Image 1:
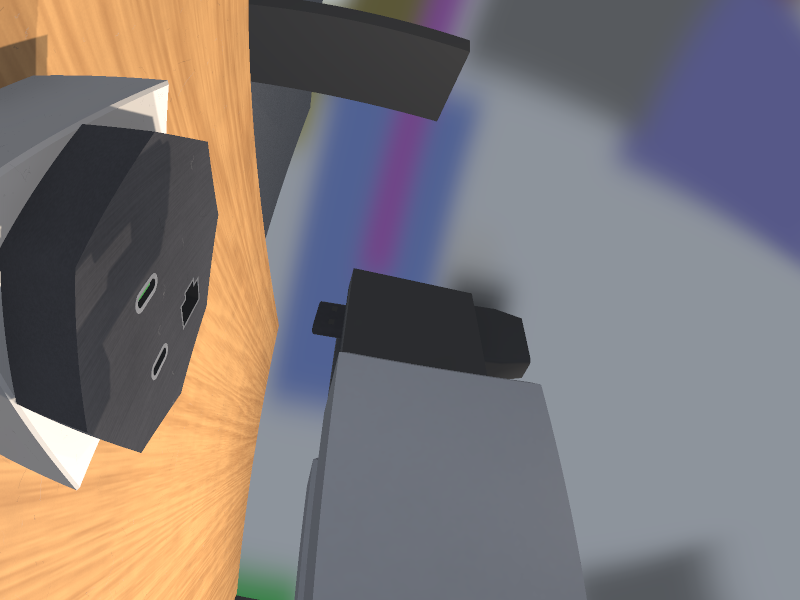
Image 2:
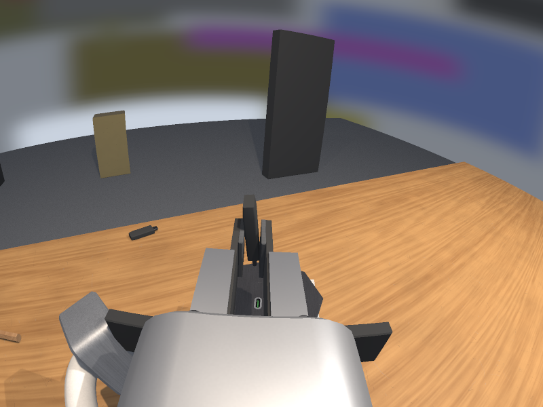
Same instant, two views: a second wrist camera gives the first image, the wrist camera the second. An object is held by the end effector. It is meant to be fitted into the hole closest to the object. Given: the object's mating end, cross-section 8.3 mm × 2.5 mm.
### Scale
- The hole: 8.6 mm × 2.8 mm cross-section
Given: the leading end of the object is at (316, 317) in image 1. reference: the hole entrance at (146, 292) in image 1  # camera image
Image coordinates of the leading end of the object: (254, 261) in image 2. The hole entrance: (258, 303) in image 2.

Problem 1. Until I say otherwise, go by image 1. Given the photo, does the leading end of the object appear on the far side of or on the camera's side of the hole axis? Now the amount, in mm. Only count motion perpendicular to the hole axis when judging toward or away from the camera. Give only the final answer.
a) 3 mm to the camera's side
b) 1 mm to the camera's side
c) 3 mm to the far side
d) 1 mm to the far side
a
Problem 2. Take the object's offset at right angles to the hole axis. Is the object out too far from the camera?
No
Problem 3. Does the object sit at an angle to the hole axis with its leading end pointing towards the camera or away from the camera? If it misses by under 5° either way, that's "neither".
Away
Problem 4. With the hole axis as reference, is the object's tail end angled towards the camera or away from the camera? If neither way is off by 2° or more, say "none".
Towards
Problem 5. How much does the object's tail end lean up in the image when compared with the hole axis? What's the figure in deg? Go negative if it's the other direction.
2
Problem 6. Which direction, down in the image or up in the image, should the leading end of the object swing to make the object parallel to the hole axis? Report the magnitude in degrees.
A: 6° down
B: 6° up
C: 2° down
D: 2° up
D
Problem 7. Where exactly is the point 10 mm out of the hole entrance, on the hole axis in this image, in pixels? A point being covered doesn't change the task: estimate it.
(188, 302)
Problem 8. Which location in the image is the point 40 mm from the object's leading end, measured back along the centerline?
(512, 346)
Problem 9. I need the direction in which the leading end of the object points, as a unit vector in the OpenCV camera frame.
[-0.99, -0.15, -0.06]
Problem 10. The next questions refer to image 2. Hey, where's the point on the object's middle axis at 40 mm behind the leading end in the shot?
(249, 204)
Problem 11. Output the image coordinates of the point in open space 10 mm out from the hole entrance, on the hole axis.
(258, 293)
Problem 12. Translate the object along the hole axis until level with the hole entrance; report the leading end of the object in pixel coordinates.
(252, 302)
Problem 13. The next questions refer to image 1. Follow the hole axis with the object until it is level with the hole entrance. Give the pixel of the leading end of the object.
(144, 279)
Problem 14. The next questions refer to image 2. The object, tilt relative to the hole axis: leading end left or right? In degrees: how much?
Right, 6°
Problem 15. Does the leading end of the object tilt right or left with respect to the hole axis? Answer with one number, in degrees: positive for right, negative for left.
6
